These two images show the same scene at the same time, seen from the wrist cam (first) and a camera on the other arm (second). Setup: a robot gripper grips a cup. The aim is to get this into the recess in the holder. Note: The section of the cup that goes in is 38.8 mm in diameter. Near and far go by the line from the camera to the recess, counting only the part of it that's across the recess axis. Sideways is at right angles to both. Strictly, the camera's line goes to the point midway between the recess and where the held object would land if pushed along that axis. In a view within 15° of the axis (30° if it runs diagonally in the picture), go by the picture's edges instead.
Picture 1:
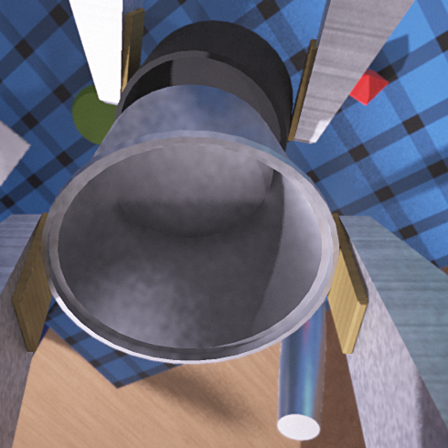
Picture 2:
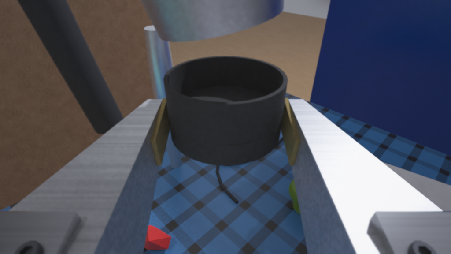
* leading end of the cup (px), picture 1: x=189, y=169
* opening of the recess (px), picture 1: x=198, y=139
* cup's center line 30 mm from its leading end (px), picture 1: x=189, y=256
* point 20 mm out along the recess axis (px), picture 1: x=180, y=180
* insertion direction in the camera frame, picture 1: [0.22, -0.63, 0.75]
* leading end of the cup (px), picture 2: x=220, y=19
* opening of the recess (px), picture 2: x=225, y=75
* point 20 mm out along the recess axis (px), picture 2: x=225, y=15
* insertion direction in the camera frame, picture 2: [0.00, 0.84, 0.55]
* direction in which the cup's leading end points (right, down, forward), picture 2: [0.21, 0.81, 0.55]
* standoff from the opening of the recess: 19.3 mm
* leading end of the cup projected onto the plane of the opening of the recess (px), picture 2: x=220, y=78
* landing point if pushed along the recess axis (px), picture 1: x=206, y=130

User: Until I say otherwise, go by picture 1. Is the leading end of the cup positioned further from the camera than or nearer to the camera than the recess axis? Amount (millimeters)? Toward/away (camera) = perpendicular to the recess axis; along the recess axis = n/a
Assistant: nearer, 3.2 mm

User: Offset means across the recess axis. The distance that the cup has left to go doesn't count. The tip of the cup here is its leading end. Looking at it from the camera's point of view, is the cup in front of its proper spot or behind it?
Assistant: front

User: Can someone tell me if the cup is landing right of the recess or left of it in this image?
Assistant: It's landing right of it.

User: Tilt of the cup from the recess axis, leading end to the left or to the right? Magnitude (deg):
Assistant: left, 12°

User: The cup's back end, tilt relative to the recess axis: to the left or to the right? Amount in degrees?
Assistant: right, 12°

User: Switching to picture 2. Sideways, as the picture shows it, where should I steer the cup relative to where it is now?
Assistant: Further right
